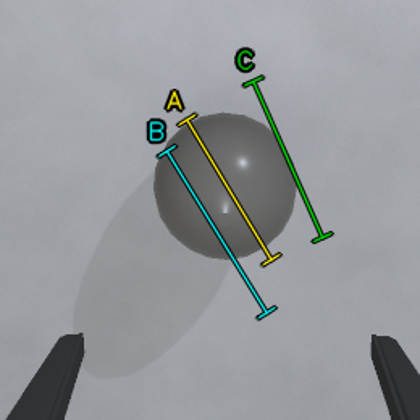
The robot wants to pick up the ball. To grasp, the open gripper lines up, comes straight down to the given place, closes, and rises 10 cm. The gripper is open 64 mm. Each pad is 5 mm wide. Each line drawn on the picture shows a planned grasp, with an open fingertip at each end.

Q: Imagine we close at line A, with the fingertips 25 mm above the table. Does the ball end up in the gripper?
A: Yes
